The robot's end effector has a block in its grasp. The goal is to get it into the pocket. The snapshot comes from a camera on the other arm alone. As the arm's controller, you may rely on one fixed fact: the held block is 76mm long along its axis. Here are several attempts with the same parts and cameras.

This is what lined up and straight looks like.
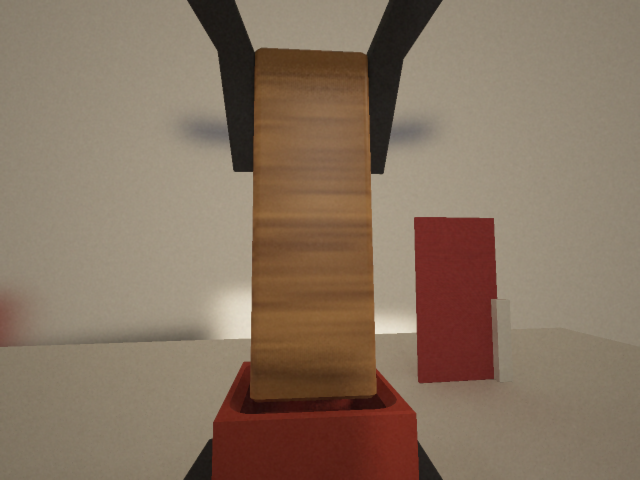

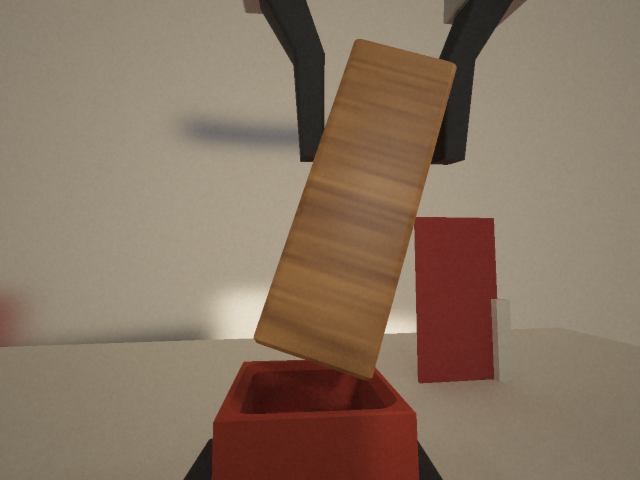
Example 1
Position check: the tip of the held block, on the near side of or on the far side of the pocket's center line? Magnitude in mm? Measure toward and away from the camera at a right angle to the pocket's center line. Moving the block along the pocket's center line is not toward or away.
0 mm
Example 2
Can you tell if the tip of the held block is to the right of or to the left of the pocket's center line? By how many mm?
0 mm
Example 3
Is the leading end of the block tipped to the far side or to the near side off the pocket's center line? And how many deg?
4° to the near side
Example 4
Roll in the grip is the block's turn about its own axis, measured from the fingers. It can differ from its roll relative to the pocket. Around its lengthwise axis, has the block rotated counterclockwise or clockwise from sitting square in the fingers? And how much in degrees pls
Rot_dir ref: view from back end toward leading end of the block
6° clockwise

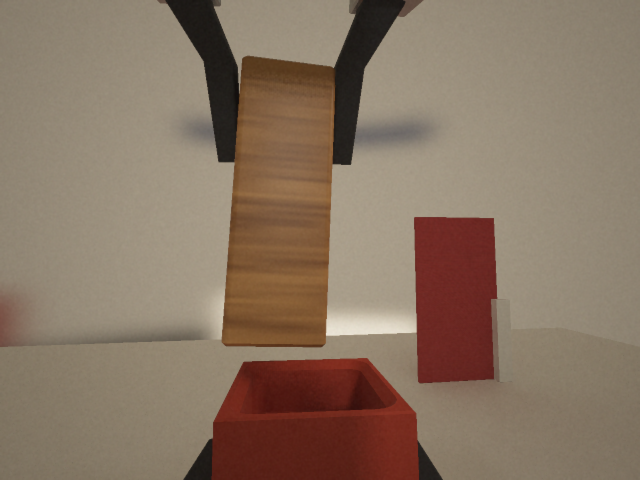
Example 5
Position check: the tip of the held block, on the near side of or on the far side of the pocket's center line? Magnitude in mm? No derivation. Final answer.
14 mm to the far side
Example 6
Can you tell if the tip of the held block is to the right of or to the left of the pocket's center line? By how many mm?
10 mm left
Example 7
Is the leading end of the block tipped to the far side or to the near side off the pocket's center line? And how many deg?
0°
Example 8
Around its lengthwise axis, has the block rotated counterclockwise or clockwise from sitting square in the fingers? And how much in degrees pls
4° counterclockwise

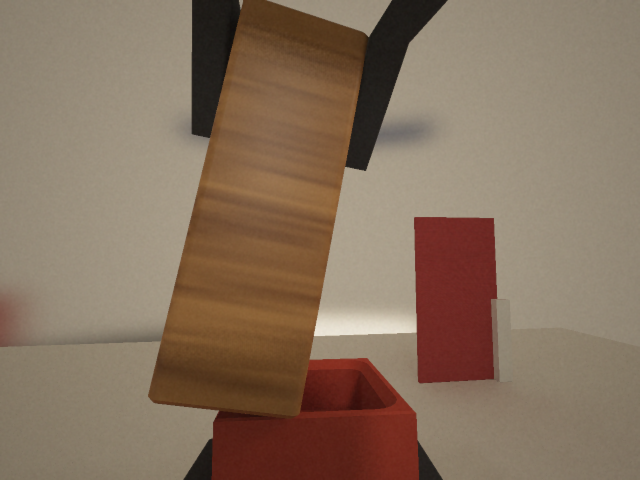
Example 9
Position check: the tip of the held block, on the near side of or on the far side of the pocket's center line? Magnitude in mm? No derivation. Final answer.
9 mm to the near side
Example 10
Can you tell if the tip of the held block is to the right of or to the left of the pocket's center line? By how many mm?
18 mm left
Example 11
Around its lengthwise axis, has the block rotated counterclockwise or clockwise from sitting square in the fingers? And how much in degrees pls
6° counterclockwise

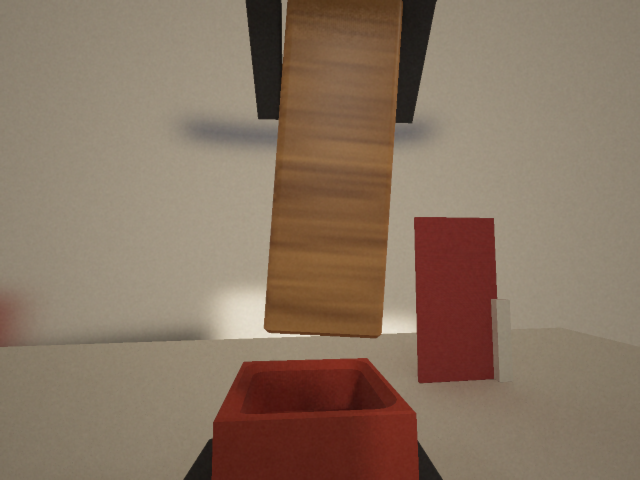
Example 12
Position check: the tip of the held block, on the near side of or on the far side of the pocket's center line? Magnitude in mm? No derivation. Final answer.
3 mm to the far side
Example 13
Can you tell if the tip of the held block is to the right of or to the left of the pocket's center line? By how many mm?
2 mm right
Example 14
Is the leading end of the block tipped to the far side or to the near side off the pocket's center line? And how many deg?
5° to the far side
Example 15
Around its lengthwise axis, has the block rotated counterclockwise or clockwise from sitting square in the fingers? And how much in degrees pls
0°

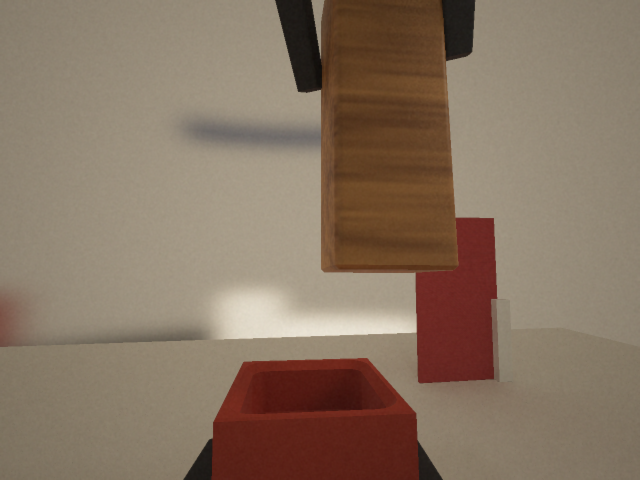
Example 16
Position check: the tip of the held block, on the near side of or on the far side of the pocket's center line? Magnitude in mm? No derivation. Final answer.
1 mm to the near side
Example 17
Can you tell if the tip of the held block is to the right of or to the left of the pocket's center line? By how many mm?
17 mm right
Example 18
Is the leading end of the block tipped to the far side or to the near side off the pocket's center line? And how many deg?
2° to the near side
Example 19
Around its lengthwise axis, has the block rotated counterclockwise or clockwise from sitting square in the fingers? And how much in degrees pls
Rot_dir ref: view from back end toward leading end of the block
25° counterclockwise

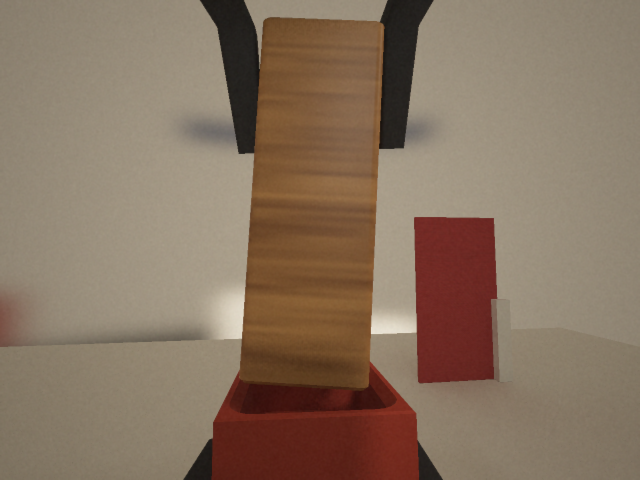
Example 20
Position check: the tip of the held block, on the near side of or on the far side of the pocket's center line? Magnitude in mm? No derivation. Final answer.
2 mm to the near side
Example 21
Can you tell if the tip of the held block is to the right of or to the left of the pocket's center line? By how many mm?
1 mm left
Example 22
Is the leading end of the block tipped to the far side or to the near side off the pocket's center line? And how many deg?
3° to the far side
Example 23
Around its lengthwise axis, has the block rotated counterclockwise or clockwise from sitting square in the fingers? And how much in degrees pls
6° clockwise

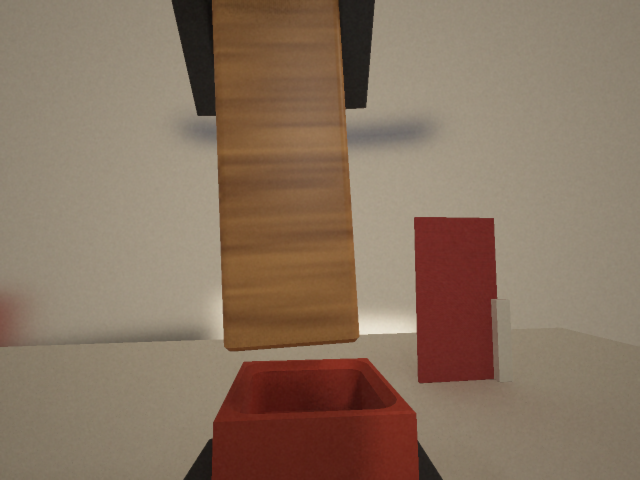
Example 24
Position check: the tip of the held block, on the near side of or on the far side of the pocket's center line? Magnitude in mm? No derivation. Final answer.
5 mm to the near side
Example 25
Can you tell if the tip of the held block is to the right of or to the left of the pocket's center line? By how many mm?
4 mm left
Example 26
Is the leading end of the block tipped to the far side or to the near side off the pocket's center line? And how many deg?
2° to the far side
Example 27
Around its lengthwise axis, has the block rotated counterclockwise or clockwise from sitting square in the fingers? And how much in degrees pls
9° counterclockwise
